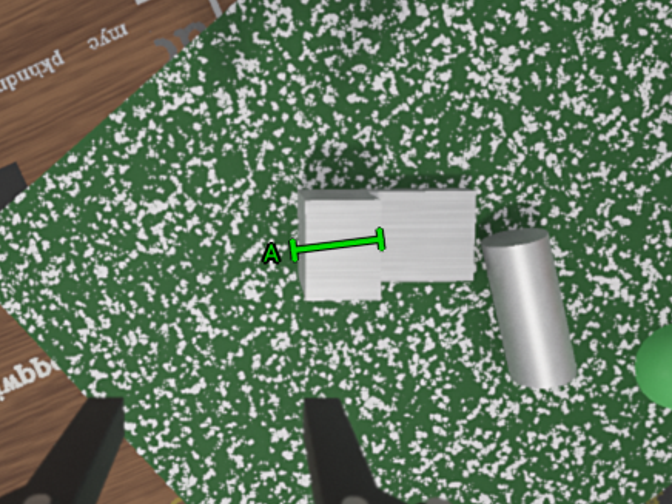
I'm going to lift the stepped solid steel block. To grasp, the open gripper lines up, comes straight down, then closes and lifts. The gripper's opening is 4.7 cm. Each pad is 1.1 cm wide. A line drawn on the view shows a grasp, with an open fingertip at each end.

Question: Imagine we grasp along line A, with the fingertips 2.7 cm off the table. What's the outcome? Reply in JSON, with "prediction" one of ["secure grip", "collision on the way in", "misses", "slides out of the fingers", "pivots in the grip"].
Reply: {"prediction": "secure grip"}
